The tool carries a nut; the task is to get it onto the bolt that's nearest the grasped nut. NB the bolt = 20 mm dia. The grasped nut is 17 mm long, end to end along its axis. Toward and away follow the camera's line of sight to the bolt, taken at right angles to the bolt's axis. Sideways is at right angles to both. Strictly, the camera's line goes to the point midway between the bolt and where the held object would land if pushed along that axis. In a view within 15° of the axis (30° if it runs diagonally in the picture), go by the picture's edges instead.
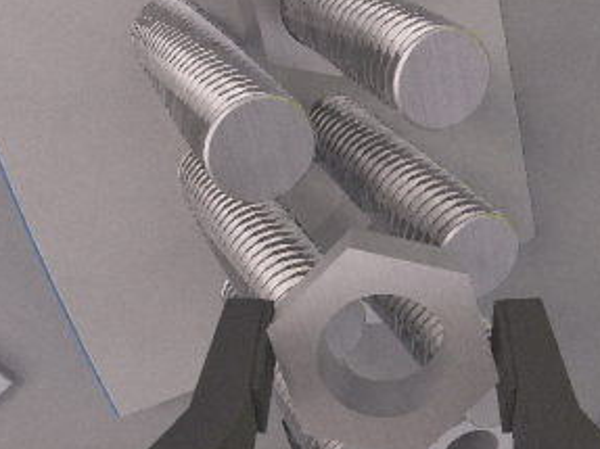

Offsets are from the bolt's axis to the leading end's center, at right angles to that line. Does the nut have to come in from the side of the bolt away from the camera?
No
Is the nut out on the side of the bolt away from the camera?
No
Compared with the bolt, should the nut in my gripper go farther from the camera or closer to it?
It should go farther from the camera.
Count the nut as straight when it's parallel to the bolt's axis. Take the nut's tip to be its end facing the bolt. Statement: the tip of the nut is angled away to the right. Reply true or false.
true
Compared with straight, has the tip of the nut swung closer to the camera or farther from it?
farther
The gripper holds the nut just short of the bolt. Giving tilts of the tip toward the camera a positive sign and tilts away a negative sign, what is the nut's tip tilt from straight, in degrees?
-28°
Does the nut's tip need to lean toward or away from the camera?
It needs to lean toward the camera.
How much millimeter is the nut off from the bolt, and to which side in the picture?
10.0 mm to the right
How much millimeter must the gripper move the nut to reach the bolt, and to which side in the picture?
10.0 mm to the left
